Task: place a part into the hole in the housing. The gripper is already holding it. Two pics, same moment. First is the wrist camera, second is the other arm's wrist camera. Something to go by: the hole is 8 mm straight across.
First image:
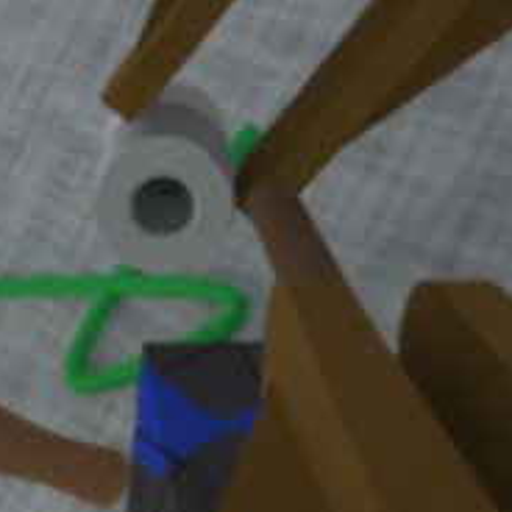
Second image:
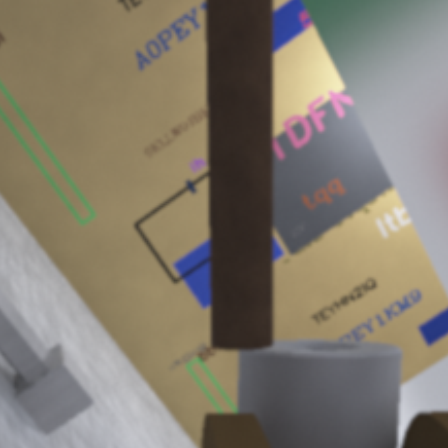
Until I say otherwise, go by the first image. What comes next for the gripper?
Tilt the part's rear end 4 deg to the left and 2 deg further from the camera, pivoting on its tip. Move the part 13.8 mm to the left. Then slide it straight in.

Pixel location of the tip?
x=272, y=202

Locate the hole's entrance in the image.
x=162, y=208

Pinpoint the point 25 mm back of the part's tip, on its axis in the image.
x=303, y=266

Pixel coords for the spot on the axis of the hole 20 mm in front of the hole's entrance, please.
x=157, y=263

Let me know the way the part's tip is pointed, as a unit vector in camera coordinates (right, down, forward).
[0.03, -0.35, 0.94]

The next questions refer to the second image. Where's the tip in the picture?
x=242, y=344

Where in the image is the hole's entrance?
x=319, y=346

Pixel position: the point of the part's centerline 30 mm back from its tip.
x=239, y=37

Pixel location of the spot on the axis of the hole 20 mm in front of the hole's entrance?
x=324, y=166

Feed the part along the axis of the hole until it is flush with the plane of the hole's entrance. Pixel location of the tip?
x=242, y=355

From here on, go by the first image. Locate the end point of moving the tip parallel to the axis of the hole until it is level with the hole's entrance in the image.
x=272, y=200
